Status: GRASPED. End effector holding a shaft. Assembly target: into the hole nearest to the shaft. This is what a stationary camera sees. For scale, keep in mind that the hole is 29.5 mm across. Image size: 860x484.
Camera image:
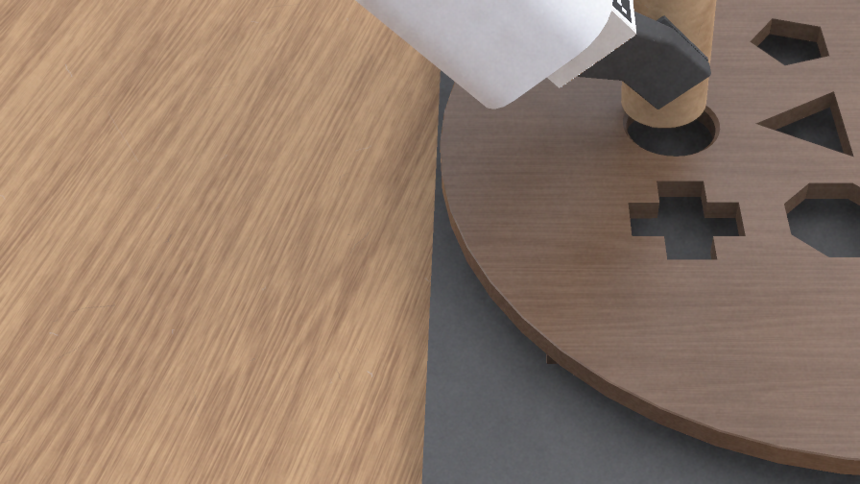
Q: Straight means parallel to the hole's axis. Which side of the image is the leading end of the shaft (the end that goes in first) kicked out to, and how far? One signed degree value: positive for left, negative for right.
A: -3°
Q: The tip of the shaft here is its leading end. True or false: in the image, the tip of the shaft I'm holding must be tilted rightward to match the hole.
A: False
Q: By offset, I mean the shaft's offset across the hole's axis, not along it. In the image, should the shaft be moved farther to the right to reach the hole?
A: Yes
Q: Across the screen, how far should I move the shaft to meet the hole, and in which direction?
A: 3.4 mm to the right
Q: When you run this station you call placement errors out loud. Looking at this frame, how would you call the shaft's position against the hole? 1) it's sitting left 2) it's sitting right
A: 1
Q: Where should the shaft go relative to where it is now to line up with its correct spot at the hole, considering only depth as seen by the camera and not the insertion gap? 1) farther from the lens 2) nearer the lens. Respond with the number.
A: 2
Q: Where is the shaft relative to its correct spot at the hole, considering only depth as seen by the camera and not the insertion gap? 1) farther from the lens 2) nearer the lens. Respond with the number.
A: 1
